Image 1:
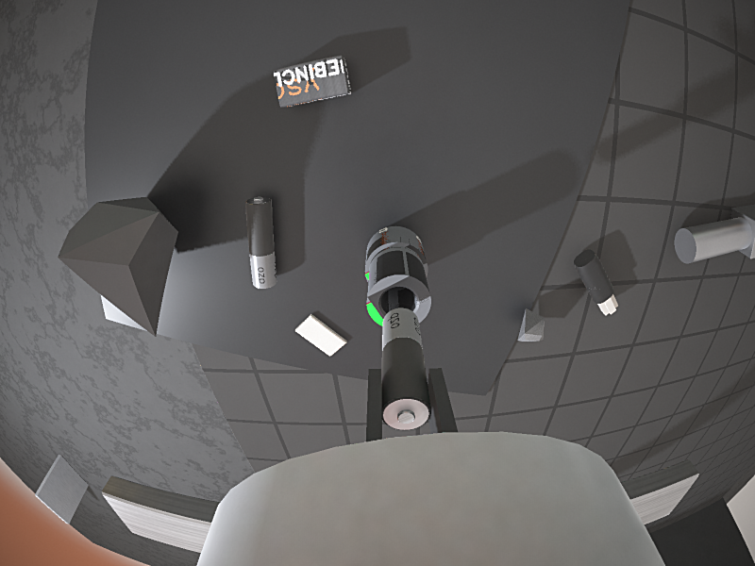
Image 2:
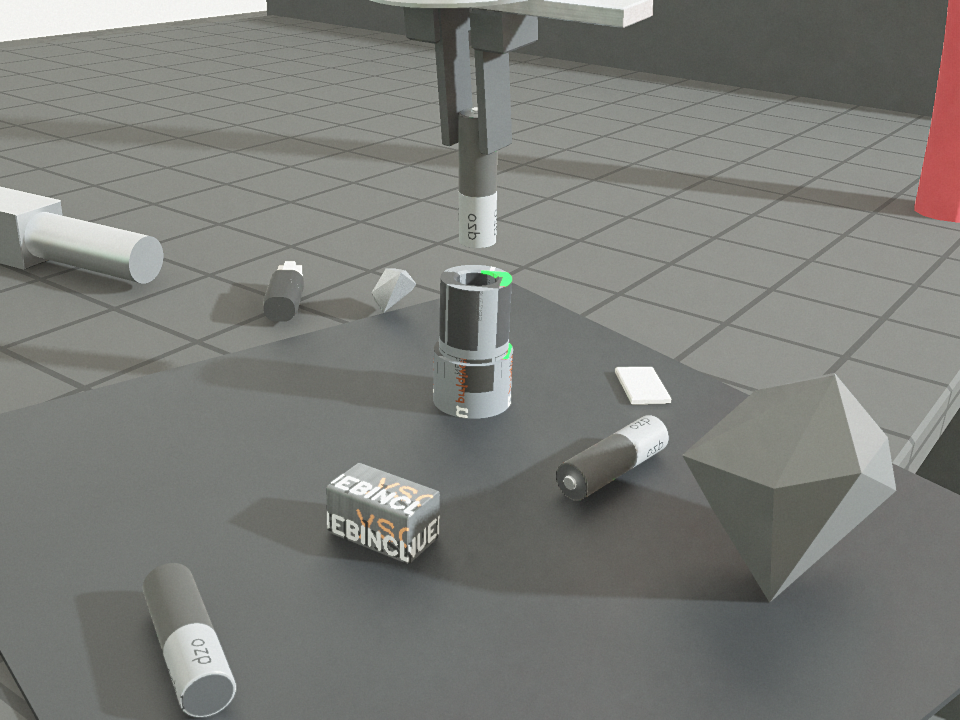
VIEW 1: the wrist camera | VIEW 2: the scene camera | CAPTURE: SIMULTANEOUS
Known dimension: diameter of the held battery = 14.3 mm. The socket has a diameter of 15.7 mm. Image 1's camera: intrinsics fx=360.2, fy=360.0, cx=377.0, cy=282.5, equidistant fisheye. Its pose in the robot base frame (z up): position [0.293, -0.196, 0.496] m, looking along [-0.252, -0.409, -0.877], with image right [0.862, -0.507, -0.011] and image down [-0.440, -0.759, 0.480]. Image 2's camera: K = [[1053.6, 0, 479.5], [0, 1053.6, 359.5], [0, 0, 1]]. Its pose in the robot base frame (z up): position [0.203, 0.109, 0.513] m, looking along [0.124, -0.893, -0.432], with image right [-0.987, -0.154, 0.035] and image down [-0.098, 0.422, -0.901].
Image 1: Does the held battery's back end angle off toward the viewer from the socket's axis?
yes
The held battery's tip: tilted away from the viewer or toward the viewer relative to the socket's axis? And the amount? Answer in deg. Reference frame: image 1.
away, 4°
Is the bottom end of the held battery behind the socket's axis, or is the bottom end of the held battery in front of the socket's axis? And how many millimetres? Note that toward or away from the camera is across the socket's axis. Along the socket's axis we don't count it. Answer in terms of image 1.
0 mm
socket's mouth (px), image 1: x=399, y=303
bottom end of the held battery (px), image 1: x=400, y=323
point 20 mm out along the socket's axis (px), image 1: x=401, y=331
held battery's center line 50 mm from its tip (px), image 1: x=406, y=415
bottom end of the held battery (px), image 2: x=477, y=241
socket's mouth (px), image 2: x=476, y=277
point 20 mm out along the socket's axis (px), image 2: x=478, y=228
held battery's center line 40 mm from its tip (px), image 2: x=478, y=139
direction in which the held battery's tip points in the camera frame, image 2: [-0.01, 0.88, 0.48]
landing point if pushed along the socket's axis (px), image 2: x=476, y=277
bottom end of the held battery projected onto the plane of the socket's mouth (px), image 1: x=399, y=303
